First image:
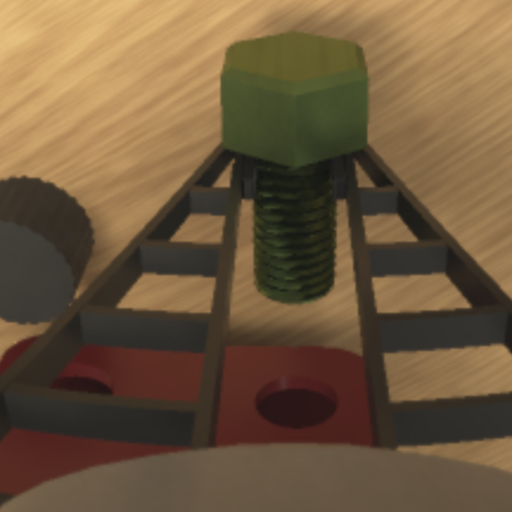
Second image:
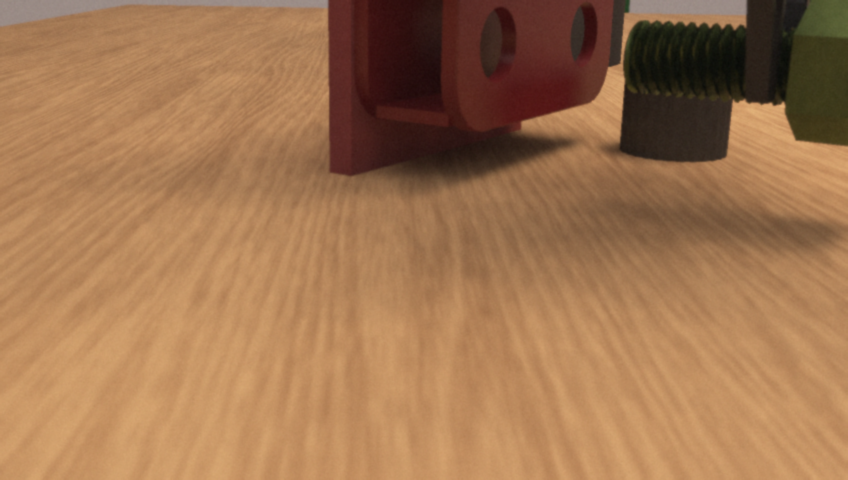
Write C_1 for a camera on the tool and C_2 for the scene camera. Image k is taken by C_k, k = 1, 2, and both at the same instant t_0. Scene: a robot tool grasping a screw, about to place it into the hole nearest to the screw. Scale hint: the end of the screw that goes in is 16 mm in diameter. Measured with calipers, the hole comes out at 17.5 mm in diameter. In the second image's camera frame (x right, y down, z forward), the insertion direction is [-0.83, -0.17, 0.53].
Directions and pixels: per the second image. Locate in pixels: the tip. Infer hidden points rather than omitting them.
(636, 56)
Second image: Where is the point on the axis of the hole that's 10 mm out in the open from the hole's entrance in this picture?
(536, 47)
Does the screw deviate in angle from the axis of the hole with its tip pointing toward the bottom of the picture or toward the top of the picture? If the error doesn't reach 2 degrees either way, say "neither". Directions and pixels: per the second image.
neither
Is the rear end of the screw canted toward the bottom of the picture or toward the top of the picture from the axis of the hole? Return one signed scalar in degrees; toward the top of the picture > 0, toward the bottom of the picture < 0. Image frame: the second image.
0
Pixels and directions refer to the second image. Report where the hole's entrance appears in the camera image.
(498, 44)
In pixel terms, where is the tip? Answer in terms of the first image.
(294, 282)
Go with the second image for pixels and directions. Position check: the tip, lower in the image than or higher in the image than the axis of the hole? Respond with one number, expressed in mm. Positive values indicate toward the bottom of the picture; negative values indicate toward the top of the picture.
0.4
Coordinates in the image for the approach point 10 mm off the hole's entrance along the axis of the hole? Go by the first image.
(296, 369)
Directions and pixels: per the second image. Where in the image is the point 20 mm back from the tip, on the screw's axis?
(728, 63)
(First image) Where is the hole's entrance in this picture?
(296, 401)
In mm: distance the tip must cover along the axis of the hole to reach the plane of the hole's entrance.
33.9 mm
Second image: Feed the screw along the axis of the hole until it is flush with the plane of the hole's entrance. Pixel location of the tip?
(499, 46)
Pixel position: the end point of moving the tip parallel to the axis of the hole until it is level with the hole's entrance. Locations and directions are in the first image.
(294, 400)
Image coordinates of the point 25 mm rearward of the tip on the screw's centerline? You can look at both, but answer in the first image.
(294, 177)
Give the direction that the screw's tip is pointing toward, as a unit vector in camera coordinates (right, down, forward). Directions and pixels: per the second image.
[-0.83, -0.17, 0.53]
